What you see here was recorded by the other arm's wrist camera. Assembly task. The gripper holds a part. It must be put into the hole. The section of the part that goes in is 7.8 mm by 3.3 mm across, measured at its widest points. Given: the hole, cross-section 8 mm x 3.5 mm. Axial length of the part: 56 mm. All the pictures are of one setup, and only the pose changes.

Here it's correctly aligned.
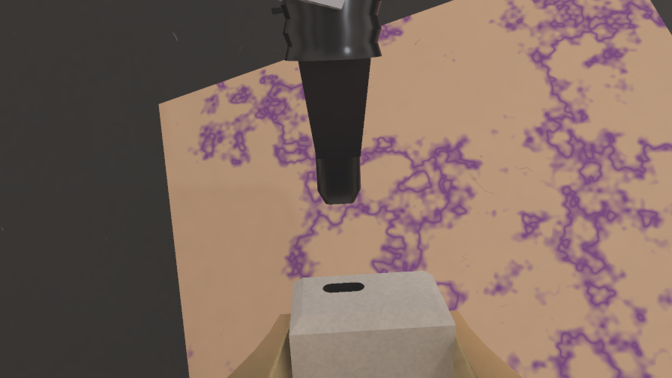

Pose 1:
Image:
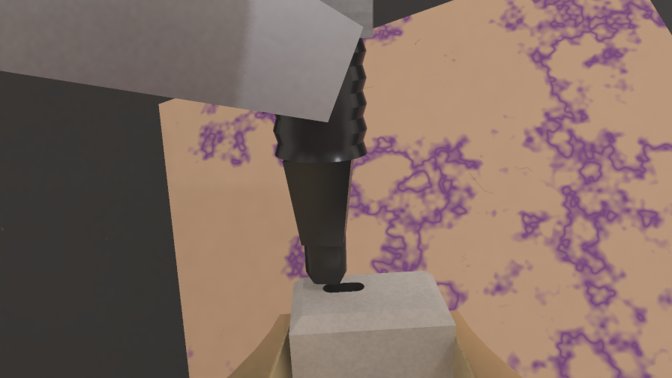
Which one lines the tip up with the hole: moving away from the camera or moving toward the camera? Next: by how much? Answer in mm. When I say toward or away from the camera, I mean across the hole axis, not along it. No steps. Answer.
Away, 0.5 mm

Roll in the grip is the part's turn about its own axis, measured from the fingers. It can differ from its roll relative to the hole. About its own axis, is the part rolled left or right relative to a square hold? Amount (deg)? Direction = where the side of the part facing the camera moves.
Left, 8 degrees

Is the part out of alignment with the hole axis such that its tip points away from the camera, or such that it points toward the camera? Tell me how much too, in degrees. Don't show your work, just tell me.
Away, 1 degree

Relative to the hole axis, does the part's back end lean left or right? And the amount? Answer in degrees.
Right, 1 degree

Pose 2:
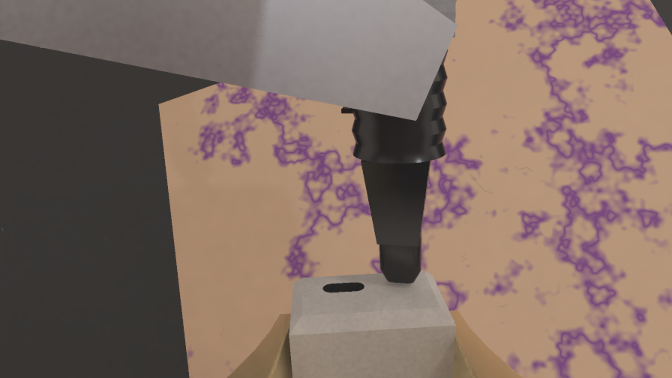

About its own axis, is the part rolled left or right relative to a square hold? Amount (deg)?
Left, 16 degrees

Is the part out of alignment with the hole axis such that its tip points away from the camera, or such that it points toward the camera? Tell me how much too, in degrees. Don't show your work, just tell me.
Away, 2 degrees

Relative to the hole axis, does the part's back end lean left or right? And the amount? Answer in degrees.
Left, 1 degree

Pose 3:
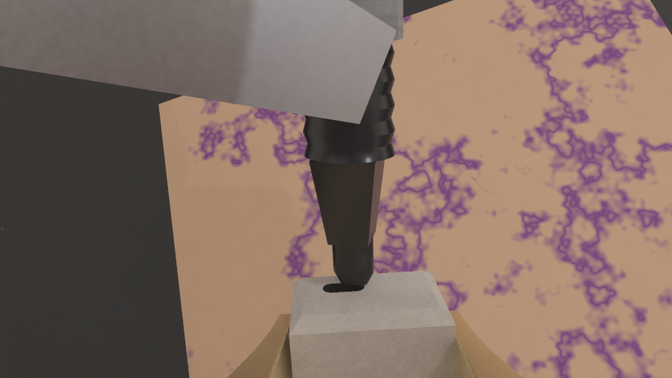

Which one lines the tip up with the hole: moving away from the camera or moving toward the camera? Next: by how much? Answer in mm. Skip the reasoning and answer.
0.0 mm

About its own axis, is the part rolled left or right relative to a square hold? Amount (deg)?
Left, 17 degrees

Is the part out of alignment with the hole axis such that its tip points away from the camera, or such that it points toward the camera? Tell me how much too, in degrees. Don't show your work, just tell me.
0 degrees

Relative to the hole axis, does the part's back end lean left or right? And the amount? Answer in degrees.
0 degrees

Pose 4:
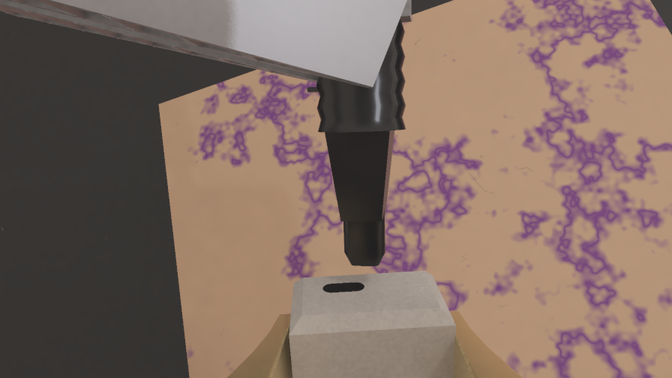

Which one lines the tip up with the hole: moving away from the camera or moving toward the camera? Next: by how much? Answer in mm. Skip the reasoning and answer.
Toward, 0.5 mm

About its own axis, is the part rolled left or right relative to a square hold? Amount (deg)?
Left, 13 degrees

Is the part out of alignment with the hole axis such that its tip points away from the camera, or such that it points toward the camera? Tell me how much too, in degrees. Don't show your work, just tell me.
Toward, 9 degrees

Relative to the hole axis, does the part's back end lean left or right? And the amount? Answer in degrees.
0 degrees

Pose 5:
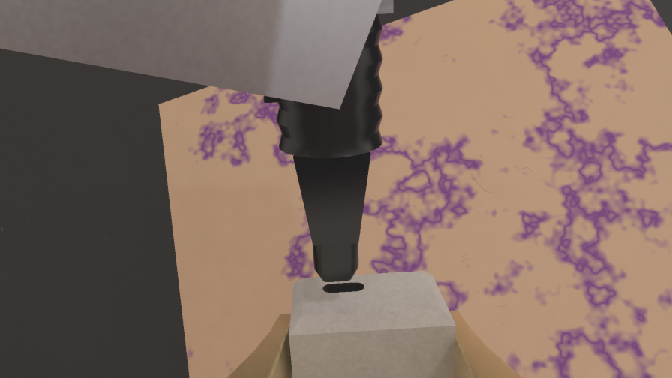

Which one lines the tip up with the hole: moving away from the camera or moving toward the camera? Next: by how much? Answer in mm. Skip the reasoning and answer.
Away, 6.1 mm

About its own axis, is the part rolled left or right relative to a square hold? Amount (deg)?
0 degrees

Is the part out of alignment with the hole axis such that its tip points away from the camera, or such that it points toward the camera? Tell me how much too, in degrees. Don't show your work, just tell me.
Away, 7 degrees

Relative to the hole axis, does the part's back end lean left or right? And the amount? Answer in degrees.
0 degrees

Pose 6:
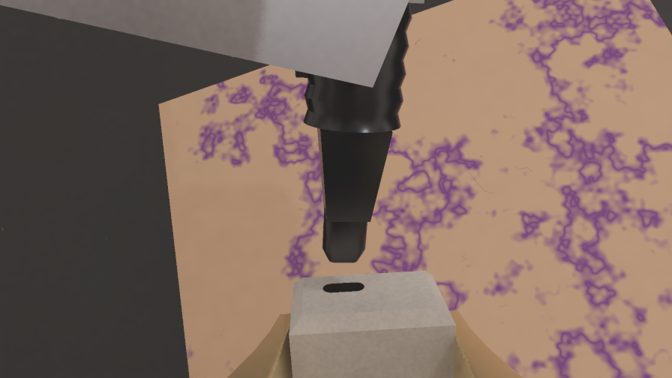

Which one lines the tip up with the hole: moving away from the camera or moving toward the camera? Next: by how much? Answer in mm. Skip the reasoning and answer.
Away, 2.8 mm

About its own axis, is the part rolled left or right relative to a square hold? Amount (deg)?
Right, 4 degrees

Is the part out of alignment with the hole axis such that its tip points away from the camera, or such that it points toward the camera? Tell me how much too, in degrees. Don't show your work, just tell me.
Away, 2 degrees

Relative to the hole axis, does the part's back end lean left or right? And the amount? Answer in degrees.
Right, 6 degrees

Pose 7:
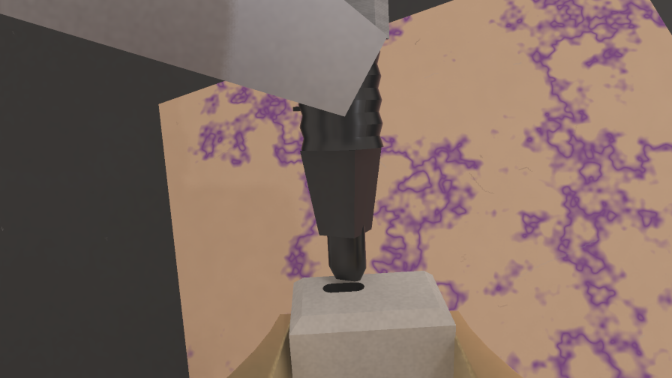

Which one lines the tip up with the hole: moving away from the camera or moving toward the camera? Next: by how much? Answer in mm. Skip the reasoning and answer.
Toward, 1.2 mm

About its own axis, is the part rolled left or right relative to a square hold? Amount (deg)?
Left, 31 degrees

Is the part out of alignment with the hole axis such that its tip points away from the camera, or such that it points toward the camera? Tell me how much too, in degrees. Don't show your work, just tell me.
Toward, 10 degrees

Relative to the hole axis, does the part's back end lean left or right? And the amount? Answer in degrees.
0 degrees
